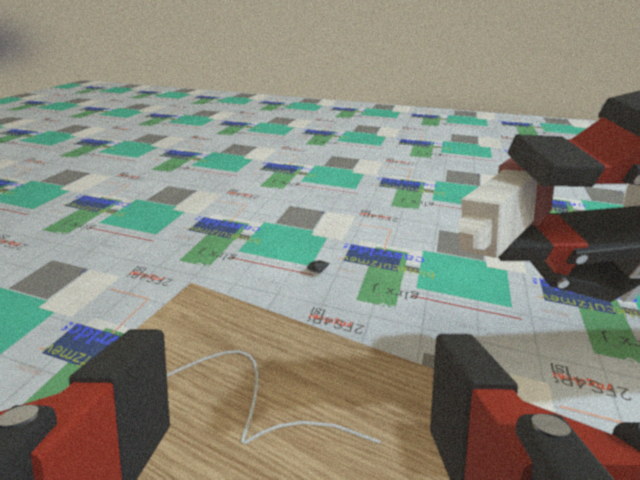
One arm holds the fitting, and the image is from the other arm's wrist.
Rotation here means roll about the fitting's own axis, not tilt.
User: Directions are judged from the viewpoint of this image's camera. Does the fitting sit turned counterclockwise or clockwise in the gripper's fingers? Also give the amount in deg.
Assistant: Counterclockwise, 20°
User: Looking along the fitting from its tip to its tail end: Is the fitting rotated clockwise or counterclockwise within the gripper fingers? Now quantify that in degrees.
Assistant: Counterclockwise, 20°
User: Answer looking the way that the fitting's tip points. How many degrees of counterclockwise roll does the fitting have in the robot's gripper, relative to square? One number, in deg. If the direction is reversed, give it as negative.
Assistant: -20
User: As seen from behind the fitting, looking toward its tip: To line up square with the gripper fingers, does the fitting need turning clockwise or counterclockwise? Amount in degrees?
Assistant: Counterclockwise, 20°
